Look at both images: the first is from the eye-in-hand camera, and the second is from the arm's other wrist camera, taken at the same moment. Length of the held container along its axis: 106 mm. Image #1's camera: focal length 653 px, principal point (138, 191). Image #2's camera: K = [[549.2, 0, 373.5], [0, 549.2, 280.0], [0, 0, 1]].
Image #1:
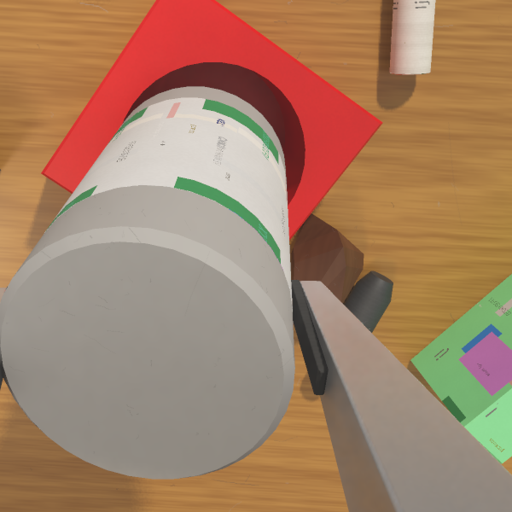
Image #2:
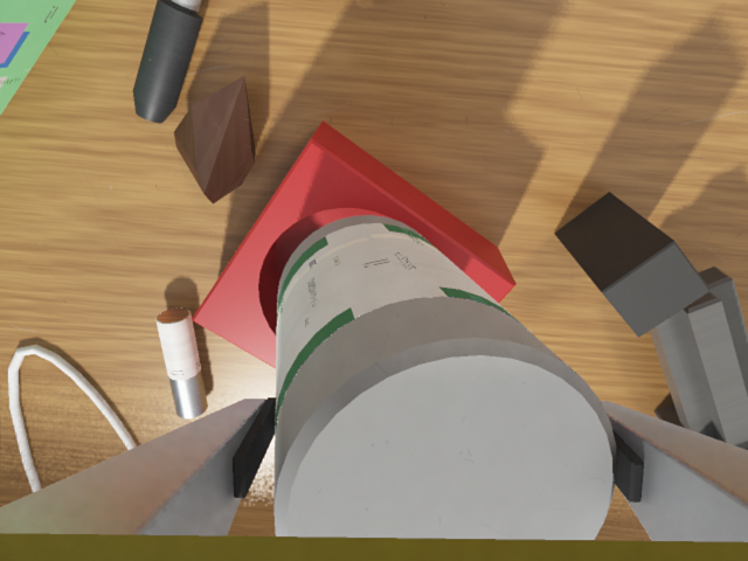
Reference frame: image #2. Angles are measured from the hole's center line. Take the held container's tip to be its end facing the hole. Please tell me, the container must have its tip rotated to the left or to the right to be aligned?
To the right.

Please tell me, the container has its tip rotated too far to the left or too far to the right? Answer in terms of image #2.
Too far to the left.

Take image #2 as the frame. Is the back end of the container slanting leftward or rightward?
It slants rightward.

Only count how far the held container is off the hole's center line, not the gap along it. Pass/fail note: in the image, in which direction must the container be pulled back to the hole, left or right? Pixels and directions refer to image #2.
Left

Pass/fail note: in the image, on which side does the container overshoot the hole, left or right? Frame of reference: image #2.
Right

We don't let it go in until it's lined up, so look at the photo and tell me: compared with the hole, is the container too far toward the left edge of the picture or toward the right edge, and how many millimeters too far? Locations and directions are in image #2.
Toward the right edge, 5.1 mm

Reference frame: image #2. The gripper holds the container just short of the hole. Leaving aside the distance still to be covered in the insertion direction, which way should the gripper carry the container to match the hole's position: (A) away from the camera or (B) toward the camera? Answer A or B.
A

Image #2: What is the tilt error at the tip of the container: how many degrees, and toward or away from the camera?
9° away from the camera
